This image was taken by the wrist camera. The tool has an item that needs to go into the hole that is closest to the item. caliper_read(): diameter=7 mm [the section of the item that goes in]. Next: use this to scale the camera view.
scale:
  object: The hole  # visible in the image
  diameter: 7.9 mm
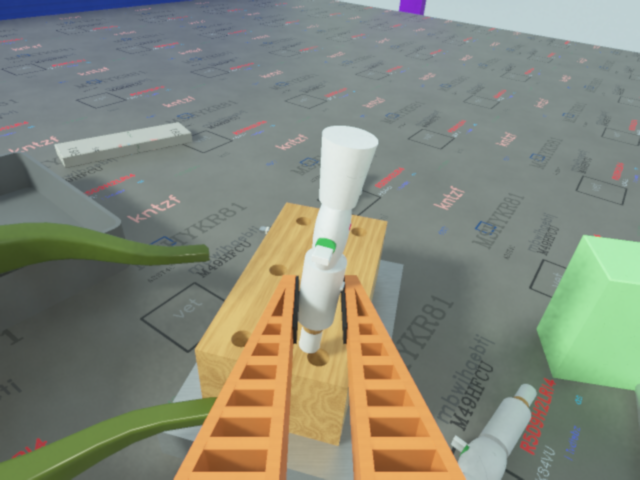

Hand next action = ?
Tilt the item's back end 4.7 degrees left, pivoting on its leading end. Move the item 3.5 mm right. Then guide it straight in.

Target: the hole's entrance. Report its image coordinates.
[318, 357]

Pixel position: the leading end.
[309, 345]

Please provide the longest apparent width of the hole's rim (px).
23 px

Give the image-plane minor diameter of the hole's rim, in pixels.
18 px

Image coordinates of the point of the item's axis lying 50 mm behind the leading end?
[333, 223]

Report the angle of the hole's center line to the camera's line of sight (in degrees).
39.6 degrees

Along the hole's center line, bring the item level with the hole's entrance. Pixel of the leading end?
[308, 355]

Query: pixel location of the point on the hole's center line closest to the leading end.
[319, 347]
